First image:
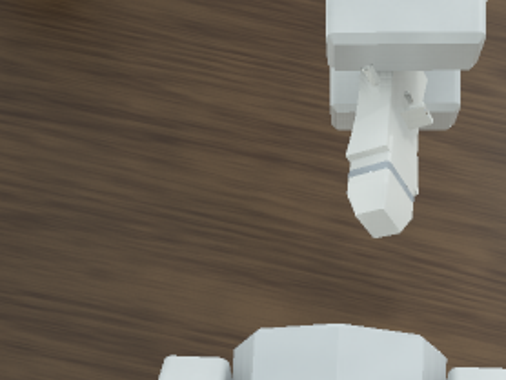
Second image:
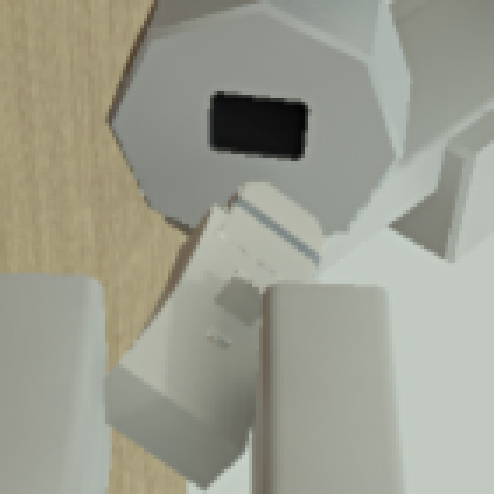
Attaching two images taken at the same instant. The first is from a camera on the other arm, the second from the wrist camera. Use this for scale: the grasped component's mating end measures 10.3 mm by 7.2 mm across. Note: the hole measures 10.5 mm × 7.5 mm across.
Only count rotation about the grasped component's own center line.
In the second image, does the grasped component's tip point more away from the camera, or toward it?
away

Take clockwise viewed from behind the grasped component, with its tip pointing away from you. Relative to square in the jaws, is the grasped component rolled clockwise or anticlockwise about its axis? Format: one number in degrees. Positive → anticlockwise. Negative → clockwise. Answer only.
-30
